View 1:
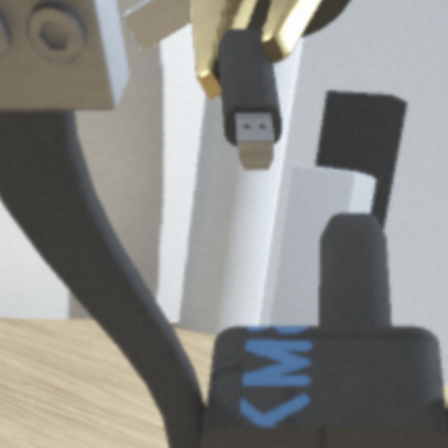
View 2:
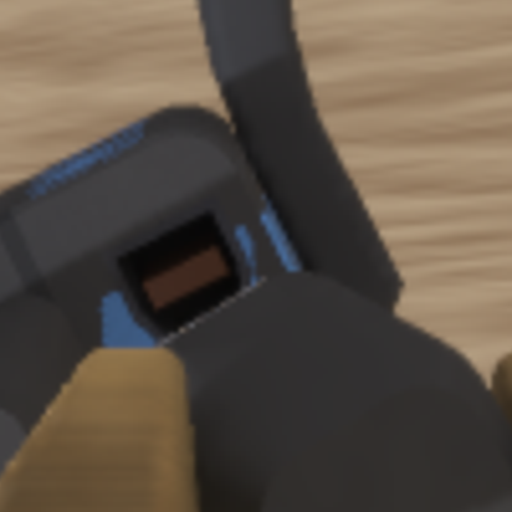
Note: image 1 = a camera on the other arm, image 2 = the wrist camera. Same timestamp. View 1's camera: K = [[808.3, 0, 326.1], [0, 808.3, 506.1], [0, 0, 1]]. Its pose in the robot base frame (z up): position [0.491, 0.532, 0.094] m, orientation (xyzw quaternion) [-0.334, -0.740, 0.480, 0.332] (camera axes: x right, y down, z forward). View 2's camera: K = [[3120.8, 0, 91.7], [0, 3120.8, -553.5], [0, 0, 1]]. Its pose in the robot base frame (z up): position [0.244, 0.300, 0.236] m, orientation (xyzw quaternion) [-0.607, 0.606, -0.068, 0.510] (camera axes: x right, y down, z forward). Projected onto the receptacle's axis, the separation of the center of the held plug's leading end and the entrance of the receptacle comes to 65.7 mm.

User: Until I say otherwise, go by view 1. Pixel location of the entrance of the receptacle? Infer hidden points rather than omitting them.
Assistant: (263, 370)
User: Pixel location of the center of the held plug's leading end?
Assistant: (256, 156)
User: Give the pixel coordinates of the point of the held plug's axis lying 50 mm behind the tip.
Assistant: (244, 50)
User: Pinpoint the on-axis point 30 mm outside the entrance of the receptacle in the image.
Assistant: (270, 263)
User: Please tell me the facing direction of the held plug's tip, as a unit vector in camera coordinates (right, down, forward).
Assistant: [0.12, 0.80, -0.58]
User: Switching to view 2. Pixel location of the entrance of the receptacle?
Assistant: (185, 279)
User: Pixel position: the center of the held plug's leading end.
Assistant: (237, 368)
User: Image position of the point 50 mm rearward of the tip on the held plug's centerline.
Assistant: (377, 498)
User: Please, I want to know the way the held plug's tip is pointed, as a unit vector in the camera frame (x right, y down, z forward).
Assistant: [-0.08, 0.18, 0.98]
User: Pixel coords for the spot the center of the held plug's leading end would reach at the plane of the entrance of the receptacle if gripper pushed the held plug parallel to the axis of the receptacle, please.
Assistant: (228, 230)
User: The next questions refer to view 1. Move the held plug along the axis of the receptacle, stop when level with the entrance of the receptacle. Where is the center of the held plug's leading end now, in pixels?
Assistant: (235, 363)
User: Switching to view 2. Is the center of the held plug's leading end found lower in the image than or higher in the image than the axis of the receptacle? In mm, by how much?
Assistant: higher, 3.8 mm
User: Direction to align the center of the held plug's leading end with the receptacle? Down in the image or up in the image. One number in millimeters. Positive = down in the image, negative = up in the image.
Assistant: 3.8
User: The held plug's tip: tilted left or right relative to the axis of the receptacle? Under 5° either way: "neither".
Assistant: left
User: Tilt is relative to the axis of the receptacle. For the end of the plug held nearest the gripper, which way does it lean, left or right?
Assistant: right
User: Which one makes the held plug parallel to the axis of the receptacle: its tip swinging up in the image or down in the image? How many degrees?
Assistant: up, 3°
